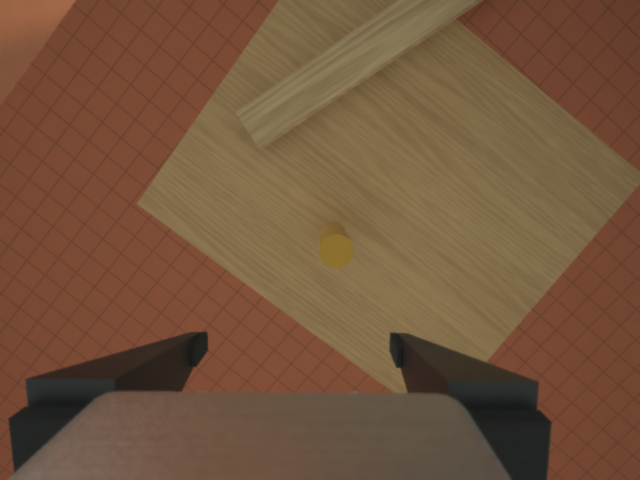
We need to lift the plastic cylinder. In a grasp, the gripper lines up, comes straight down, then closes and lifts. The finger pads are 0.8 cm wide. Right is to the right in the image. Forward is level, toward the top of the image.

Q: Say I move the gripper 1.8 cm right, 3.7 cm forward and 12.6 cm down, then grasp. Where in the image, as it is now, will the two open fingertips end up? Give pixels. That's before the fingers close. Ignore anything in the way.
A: [283, 222] and [387, 223]

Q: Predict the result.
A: A finger catches its edge, and pushes it aside.
